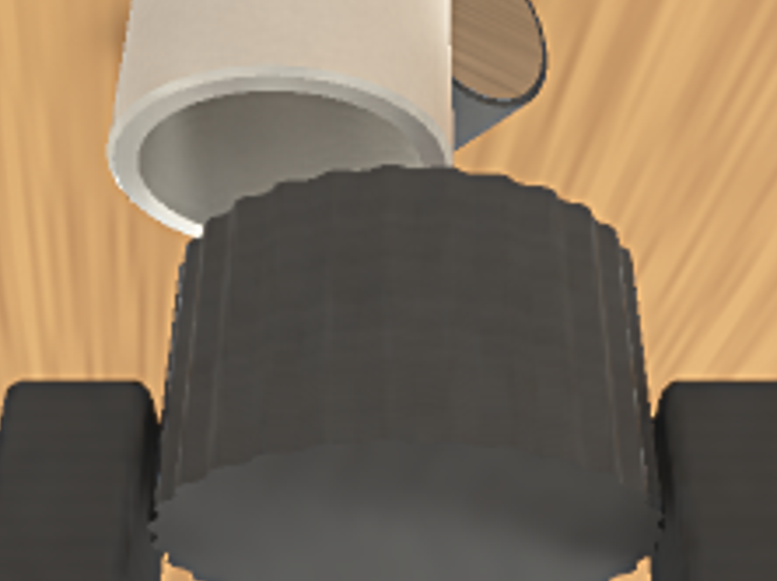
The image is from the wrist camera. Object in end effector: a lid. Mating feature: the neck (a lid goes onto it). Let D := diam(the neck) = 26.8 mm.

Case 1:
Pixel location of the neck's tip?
x=280, y=171
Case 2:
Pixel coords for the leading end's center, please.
x=406, y=284
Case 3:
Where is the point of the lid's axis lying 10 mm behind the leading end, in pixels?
x=406, y=424
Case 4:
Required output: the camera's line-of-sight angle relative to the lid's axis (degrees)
63°
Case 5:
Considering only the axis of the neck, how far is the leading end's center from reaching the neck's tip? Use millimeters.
9.6 mm
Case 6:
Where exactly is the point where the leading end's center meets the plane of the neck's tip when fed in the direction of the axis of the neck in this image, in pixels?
x=406, y=167
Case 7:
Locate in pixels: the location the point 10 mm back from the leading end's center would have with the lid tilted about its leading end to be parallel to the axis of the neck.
x=406, y=424
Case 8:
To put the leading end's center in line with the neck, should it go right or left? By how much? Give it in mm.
Left, 9.7 mm
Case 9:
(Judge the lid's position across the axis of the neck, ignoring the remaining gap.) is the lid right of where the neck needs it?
yes
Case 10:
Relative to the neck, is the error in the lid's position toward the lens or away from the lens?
Toward the lens
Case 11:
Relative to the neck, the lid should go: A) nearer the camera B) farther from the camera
B
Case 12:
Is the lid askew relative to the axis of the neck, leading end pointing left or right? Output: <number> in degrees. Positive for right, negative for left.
0
